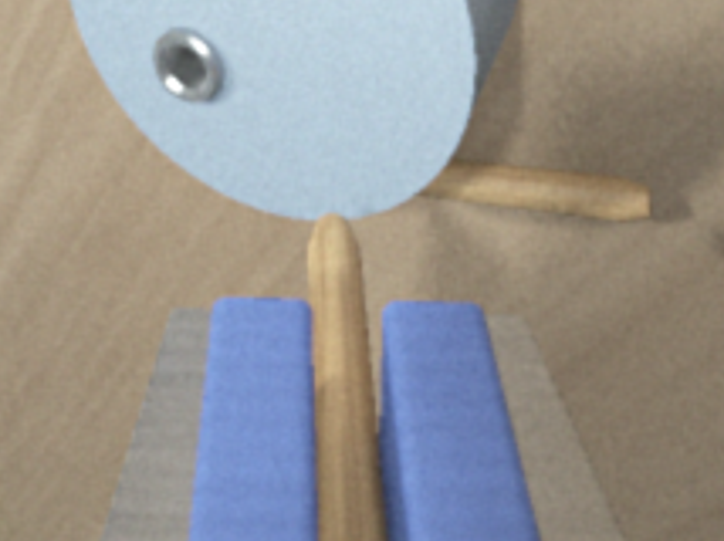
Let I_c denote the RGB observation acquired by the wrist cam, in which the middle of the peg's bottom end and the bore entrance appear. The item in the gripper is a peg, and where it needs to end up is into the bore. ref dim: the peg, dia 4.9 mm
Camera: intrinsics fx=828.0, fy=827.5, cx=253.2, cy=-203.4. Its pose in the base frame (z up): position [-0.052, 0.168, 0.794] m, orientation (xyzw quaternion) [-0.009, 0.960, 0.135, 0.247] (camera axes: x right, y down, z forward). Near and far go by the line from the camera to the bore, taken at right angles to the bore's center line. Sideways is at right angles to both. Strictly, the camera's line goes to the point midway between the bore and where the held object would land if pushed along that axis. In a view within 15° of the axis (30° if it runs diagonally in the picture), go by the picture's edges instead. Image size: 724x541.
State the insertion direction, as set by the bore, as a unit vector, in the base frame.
[0.00, 0.00, -1.00]

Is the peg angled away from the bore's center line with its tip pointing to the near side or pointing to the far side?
far side

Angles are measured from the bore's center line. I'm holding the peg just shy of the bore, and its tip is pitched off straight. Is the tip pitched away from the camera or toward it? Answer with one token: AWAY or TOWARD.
AWAY

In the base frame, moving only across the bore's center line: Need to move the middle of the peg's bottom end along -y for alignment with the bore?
yes

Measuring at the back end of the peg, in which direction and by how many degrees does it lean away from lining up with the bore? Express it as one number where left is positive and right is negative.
-22.1°

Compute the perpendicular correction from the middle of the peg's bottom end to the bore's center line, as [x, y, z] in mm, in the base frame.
[21.6, -7.0, 0.0]
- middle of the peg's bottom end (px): [332, 226]
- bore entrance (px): [182, 69]
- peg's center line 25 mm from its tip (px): [349, 514]
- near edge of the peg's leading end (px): [340, 214]
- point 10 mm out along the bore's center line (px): [130, 120]
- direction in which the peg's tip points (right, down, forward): [0.04, -0.29, 0.96]

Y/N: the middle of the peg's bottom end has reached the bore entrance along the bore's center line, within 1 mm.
no
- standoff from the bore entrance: 7.4 mm
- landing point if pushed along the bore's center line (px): [360, 177]
